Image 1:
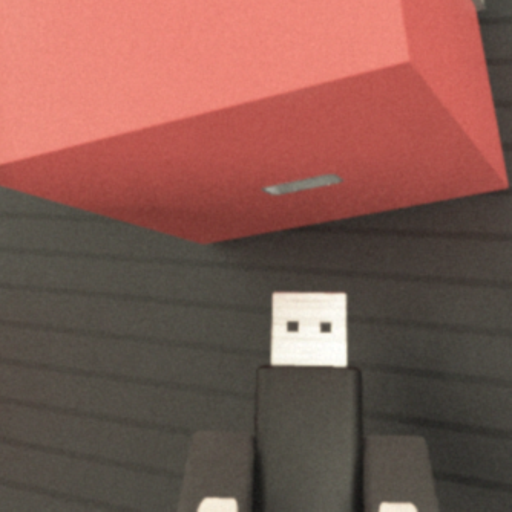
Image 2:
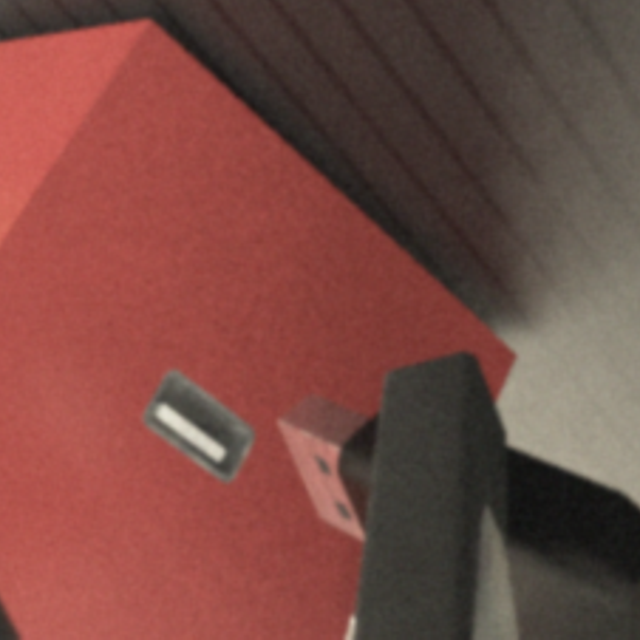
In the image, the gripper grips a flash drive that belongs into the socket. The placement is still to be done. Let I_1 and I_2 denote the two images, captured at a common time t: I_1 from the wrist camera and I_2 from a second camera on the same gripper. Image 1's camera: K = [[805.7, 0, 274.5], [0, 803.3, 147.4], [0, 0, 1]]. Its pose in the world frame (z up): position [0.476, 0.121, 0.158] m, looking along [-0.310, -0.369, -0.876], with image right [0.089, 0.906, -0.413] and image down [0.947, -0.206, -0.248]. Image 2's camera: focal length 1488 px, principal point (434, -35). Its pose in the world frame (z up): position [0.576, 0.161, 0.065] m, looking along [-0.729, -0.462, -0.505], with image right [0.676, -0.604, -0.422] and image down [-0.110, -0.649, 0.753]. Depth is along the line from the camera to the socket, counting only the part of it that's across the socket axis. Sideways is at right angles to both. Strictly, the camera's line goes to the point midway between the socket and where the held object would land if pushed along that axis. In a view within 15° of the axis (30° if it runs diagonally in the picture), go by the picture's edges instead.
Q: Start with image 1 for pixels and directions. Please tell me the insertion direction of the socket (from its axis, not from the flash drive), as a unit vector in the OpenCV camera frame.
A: [-0.09, -0.95, 0.31]
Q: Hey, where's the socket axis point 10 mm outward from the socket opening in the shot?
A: (308, 241)
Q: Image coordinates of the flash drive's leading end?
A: (309, 295)
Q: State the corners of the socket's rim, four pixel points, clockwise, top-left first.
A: (263, 188), (331, 174), (341, 181), (275, 194)
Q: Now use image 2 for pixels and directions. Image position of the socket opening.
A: (200, 426)
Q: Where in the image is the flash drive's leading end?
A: (315, 455)
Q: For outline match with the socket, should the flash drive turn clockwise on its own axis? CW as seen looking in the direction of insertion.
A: No
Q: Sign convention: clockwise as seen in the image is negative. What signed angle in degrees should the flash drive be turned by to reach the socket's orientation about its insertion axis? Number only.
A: 22.5
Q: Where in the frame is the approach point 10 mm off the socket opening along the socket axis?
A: (256, 438)
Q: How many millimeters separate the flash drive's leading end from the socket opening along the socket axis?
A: 19.1 mm
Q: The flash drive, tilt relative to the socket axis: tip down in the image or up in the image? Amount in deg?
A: 8.7 deg up
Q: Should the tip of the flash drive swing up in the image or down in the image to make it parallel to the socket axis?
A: Down
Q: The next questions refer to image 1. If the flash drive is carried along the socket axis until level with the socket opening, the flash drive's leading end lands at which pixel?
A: (298, 185)
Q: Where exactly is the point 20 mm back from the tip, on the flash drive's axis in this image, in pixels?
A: (308, 421)
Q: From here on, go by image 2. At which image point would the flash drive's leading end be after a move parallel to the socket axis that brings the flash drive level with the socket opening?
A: (203, 431)
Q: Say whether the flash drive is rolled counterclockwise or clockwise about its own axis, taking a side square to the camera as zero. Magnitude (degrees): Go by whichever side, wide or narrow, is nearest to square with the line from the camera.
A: 31.9 deg clockwise
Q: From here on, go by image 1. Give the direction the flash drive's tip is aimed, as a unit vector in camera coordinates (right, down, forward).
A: [0.03, -0.91, 0.40]
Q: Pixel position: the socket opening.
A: (302, 184)
